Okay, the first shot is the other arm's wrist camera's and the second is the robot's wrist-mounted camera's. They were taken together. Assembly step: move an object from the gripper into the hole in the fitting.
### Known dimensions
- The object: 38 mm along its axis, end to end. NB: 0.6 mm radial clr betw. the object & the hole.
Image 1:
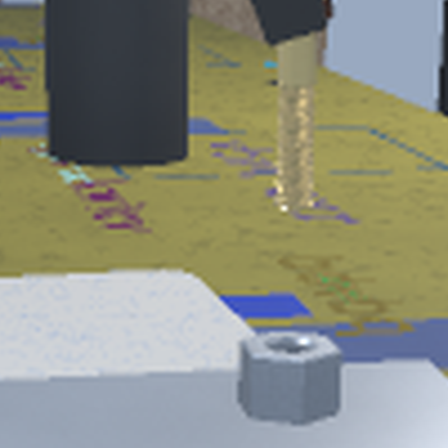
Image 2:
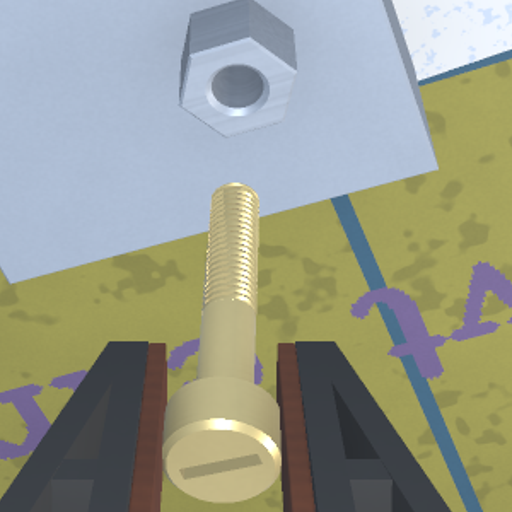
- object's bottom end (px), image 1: (294, 206)
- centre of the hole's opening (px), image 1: (290, 344)
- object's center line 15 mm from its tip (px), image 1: (296, 110)
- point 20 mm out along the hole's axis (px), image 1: (295, 223)
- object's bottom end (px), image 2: (235, 200)
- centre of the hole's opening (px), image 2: (237, 90)
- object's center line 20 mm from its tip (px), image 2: (228, 323)
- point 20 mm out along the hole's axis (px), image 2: (239, 185)
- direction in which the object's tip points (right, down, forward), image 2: [0.05, -0.48, 0.87]
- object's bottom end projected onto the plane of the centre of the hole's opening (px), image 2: (233, 89)
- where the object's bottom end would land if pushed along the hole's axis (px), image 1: (289, 345)
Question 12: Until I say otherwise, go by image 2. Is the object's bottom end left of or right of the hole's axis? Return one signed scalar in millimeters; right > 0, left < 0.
-0.5
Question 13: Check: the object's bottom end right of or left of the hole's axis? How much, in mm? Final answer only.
0.5 mm left
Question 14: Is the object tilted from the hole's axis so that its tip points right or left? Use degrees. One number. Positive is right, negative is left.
+3
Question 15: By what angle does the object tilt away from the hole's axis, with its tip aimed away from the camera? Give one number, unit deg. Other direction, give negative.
+1
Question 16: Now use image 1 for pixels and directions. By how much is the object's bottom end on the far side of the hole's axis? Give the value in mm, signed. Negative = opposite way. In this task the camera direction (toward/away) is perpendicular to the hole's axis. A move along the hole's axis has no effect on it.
-0.5
